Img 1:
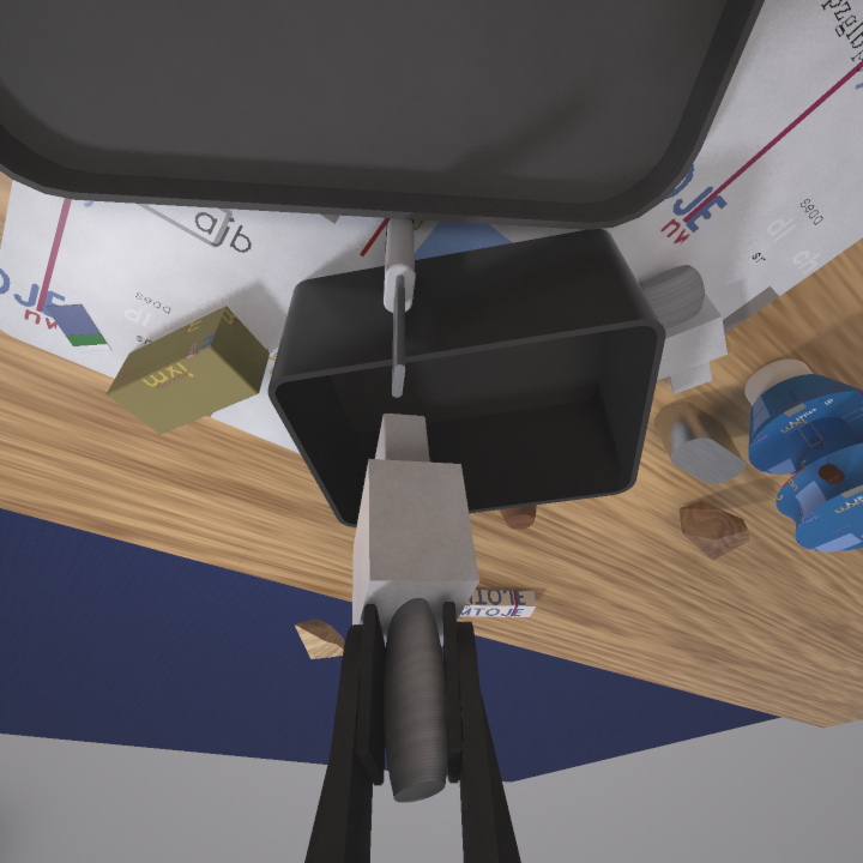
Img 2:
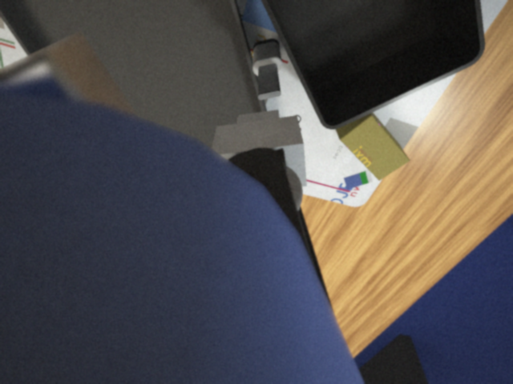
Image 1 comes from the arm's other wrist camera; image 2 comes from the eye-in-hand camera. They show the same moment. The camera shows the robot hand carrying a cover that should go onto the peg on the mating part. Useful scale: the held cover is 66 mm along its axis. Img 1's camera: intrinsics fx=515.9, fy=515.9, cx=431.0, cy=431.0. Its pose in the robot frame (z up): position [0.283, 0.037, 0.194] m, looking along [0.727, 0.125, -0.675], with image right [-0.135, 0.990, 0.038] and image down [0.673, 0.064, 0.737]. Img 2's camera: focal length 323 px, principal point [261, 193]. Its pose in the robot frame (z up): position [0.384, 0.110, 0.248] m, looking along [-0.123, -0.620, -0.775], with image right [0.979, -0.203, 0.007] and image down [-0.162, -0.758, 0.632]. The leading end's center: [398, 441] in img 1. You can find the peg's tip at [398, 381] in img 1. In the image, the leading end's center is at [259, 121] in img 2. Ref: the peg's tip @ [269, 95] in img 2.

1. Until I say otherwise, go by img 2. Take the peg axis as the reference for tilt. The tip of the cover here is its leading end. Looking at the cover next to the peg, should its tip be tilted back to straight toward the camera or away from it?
Its tip should be tilted back toward the camera.

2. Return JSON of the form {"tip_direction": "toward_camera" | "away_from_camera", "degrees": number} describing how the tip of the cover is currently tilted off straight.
{"tip_direction": "away_from_camera", "degrees": 3}

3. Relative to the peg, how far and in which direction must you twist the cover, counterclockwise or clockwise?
Twist it 4° counterclockwise.

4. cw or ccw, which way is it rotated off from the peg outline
cw

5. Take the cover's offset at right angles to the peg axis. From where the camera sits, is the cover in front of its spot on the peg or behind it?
behind

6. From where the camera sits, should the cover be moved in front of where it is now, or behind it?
in front

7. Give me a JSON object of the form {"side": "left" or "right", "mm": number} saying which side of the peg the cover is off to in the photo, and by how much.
{"side": "left", "mm": 5.3}

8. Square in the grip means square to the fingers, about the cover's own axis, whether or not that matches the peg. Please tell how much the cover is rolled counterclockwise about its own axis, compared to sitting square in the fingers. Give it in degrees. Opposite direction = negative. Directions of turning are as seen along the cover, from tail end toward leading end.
-12
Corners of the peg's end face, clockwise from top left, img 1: [394, 364], [405, 365], [401, 397], [391, 396]
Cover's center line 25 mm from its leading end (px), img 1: [404, 537]
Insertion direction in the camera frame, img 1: [-0.04, -0.74, 0.68]
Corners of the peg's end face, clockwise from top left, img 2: [257, 95], [280, 90], [281, 95], [259, 100]
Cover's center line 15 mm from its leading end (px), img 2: [259, 136]
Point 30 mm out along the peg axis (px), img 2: [271, 122]
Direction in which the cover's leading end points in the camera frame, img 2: [-0.01, -0.59, 0.81]
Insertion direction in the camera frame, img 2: [-0.01, -0.63, 0.77]
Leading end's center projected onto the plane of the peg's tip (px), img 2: [259, 98]
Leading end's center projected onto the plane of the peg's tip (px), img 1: [398, 366]
